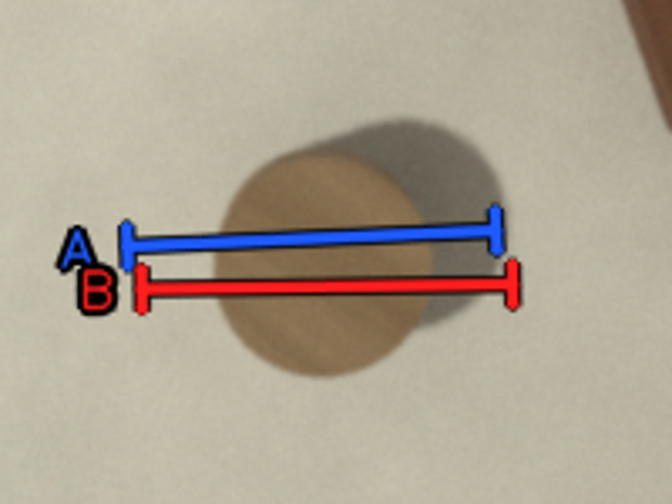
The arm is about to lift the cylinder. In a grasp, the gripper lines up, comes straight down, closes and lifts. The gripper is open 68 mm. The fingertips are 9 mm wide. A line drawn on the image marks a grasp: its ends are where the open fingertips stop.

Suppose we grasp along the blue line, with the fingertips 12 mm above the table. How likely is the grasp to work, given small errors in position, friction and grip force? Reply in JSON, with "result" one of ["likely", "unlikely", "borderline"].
{"result": "likely"}
